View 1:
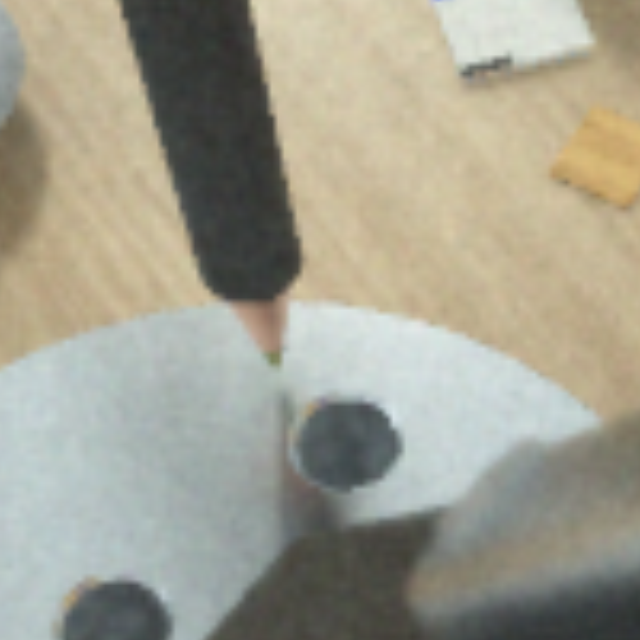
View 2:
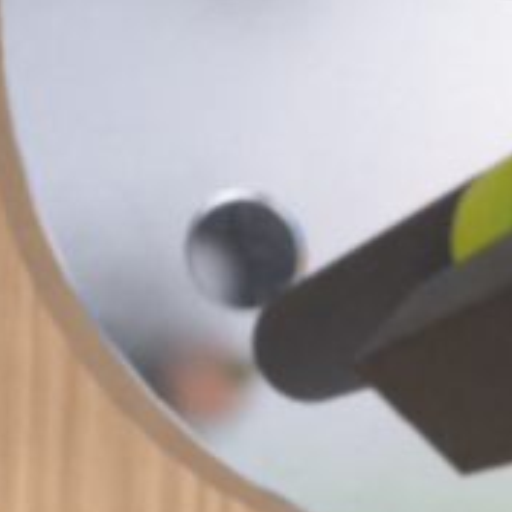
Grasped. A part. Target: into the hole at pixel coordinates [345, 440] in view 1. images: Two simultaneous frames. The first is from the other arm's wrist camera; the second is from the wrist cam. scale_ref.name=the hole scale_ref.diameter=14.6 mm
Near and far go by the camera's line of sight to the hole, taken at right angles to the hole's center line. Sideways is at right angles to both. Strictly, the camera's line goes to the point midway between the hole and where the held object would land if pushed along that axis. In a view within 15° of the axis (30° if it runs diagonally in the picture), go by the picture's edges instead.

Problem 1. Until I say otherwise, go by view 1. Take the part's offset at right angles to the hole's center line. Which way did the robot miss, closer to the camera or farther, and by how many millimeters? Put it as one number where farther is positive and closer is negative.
+13 mm

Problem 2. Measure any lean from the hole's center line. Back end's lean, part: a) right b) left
a

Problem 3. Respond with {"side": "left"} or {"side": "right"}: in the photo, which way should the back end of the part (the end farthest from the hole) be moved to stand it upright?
{"side": "left"}

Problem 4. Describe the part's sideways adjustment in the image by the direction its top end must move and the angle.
Left, 2°

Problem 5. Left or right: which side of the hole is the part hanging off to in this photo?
left

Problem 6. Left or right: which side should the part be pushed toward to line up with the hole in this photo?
right

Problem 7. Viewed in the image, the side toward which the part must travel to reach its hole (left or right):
Right
